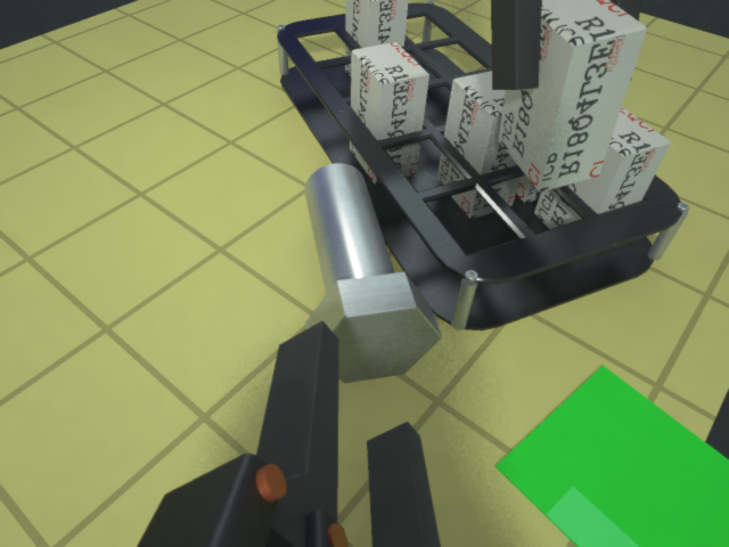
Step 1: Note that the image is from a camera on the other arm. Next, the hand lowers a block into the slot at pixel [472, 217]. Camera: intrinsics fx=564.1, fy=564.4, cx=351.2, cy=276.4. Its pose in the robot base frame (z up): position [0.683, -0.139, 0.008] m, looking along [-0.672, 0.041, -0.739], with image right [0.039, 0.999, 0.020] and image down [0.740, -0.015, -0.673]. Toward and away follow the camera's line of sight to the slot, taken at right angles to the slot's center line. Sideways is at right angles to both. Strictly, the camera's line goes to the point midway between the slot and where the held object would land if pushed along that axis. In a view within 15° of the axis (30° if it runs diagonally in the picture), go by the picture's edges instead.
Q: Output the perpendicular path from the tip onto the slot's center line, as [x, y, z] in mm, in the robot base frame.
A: [3.9, -21.1, 0.0]
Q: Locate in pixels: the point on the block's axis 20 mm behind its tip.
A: (558, 105)
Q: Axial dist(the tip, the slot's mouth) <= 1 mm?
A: no
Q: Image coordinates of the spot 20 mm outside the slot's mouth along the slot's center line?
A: (483, 170)
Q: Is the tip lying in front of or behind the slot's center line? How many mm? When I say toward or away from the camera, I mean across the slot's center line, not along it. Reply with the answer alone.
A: 12 mm behind
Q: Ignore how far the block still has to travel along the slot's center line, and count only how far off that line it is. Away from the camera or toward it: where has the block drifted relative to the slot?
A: Away from it
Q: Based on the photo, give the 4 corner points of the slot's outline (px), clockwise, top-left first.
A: (425, 199), (475, 186), (521, 236), (467, 252)
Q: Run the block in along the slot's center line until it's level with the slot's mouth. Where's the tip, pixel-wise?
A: (529, 209)
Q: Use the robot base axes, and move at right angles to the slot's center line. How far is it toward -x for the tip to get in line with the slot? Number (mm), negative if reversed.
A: -4
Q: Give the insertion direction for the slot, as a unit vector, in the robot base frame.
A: [0.00, 0.00, -1.00]
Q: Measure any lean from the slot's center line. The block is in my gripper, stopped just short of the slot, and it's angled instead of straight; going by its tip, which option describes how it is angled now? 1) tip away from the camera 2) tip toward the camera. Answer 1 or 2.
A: 1
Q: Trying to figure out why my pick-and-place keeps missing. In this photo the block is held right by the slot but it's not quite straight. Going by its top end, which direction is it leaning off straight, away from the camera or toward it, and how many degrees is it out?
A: Toward the camera, 4°
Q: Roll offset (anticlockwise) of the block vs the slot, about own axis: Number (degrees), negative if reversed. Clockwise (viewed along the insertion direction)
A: -7
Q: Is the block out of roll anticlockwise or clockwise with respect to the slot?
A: clockwise
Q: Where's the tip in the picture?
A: (546, 159)
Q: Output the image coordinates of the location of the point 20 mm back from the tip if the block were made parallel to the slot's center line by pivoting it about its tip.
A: (564, 104)
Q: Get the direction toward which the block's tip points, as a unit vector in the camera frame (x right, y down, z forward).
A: [0.08, 0.64, 0.76]
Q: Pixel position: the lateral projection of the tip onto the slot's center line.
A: (484, 167)
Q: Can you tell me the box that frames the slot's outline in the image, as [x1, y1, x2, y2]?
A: [425, 186, 521, 252]
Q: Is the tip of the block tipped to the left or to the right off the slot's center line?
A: right
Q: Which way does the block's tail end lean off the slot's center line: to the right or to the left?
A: left
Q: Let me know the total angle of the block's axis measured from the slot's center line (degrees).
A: 6
